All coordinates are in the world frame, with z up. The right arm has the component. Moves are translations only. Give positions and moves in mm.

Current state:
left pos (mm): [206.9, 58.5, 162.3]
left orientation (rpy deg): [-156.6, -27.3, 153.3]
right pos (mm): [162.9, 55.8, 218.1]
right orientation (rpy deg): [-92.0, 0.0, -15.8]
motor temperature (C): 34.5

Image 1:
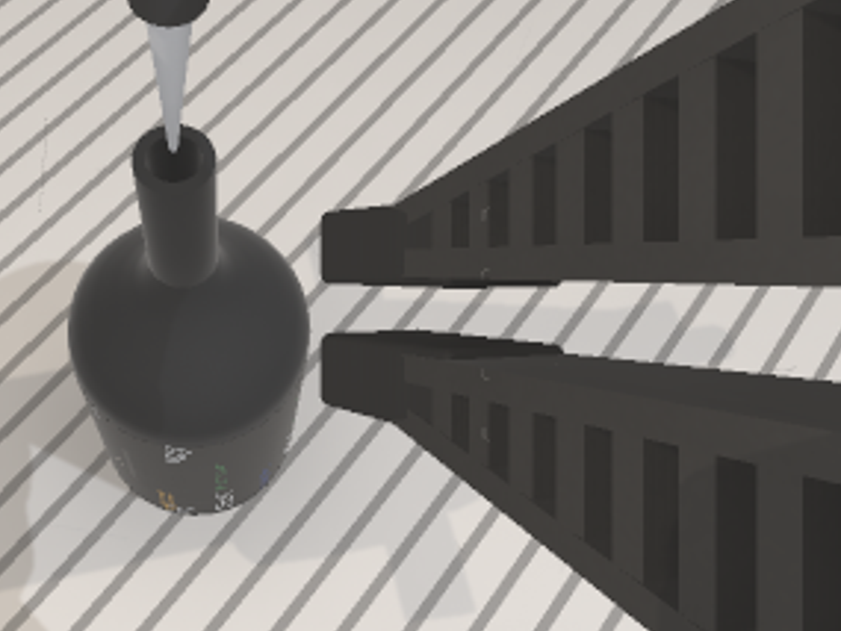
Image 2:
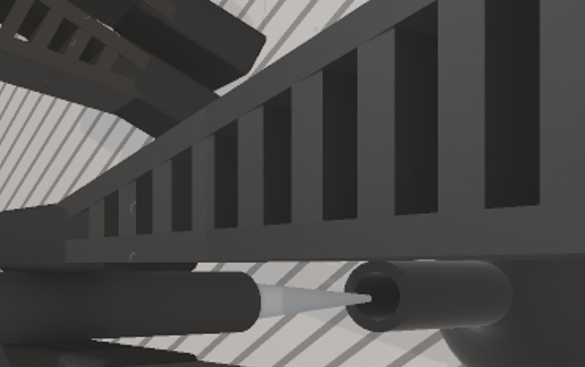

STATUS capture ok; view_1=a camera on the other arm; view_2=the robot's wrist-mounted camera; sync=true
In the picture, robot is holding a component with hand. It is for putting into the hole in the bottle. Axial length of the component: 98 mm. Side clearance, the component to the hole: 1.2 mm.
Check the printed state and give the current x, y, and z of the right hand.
[162.9, 55.8, 218.1]

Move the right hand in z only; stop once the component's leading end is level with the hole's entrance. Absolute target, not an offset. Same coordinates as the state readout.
[162.9, 55.8, 215.6]

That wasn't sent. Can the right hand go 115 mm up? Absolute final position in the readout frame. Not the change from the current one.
[162.9, 55.8, 333.1]
